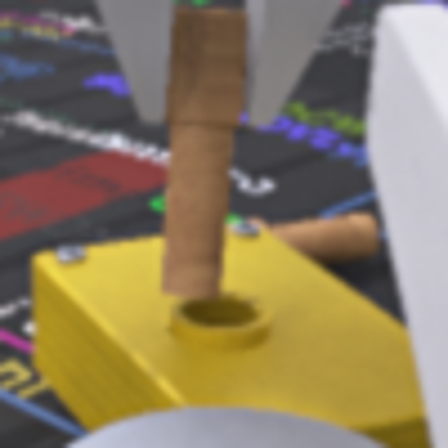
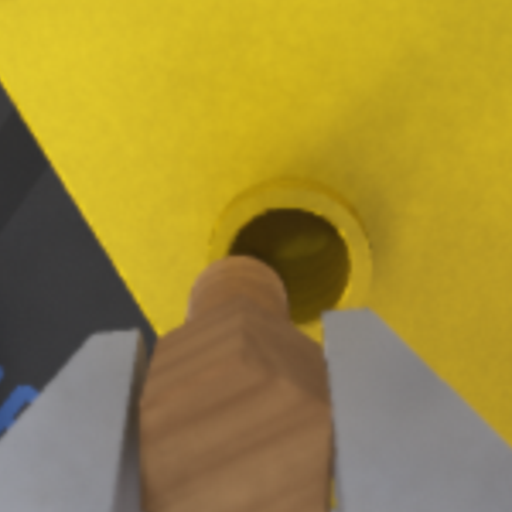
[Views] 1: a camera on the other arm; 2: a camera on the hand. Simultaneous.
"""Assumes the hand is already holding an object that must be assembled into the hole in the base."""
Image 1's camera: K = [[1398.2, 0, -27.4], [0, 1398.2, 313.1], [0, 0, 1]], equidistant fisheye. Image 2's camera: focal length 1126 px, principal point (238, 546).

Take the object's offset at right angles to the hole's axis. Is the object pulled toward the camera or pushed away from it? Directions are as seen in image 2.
pushed
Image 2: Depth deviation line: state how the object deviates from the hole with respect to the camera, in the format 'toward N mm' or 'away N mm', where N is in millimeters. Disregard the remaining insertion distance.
away 2 mm
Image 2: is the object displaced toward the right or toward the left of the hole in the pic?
toward the left
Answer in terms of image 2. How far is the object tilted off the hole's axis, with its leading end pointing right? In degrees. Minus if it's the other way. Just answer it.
-2
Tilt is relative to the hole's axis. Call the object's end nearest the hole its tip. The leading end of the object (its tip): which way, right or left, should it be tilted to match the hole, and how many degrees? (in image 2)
Right, 2°
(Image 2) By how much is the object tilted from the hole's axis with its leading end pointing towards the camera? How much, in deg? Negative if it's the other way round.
-12
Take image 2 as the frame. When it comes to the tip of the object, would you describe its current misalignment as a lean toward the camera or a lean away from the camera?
Away
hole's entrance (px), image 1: (221, 310)
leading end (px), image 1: (190, 292)
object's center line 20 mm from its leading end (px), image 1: (199, 170)
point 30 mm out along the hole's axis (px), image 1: (228, 136)
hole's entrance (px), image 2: (288, 270)
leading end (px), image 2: (237, 306)
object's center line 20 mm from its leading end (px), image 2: (237, 358)
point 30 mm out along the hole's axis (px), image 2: (289, 416)
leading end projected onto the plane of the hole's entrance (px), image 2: (239, 289)
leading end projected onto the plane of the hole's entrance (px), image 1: (189, 314)
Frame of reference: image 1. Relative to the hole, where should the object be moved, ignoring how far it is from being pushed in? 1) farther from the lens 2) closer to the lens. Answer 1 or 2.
1
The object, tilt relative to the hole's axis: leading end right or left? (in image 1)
left
